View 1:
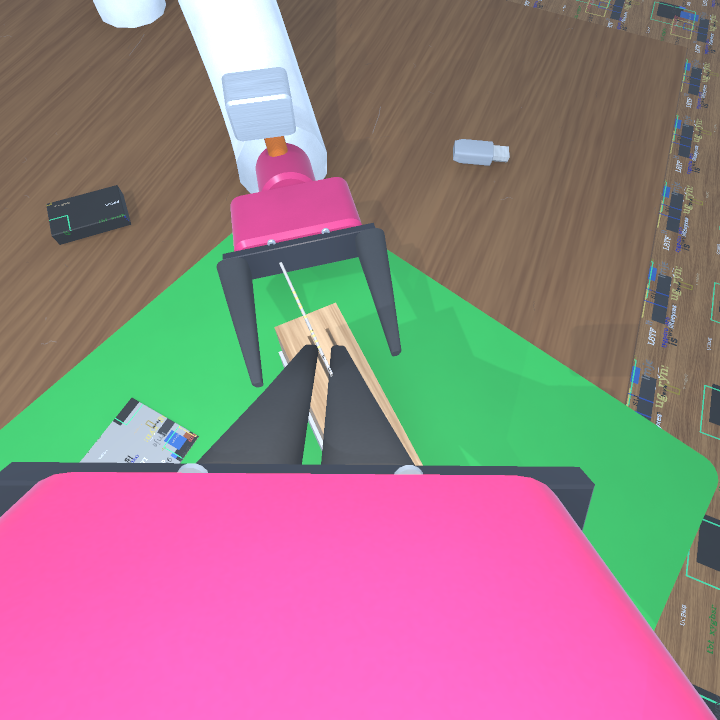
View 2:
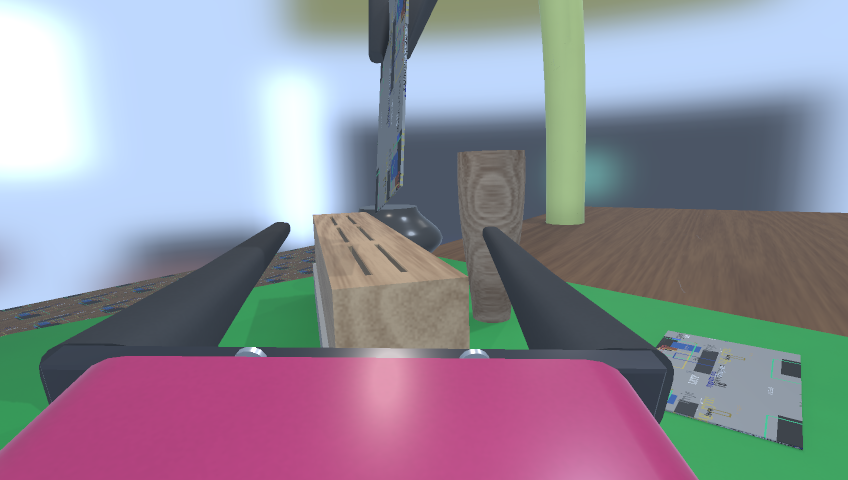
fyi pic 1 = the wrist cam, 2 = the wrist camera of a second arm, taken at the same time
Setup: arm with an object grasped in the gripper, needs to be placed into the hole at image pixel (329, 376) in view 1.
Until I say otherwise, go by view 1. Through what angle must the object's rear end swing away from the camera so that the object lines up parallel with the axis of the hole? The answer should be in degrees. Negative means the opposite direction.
15.6
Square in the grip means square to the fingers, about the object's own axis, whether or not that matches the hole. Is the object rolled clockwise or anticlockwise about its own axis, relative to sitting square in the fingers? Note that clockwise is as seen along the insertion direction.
anticlockwise
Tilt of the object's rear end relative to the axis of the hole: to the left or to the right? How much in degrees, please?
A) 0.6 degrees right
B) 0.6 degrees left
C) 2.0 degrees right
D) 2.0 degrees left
D
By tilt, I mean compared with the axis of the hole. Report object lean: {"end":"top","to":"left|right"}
{"end":"top","to":"left"}
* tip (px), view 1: (330, 373)
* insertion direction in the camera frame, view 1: [-0.03, 0.40, 0.92]
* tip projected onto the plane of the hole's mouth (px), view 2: (388, 252)
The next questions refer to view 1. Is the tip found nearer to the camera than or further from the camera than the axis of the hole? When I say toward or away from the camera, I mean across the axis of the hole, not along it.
nearer
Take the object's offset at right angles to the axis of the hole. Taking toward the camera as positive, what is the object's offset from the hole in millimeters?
5.6 mm
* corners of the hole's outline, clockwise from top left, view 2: (373, 244), (378, 243), (407, 271), (401, 271)
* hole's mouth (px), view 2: (388, 255)
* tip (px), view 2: (386, 202)
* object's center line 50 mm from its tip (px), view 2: (391, 72)
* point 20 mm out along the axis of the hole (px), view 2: (385, 199)
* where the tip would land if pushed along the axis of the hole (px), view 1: (331, 386)
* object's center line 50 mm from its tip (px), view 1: (324, 359)
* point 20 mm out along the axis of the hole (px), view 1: (327, 362)
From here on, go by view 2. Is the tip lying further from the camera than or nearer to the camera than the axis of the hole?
further
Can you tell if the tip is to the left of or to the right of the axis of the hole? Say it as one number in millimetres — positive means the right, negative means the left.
0.3
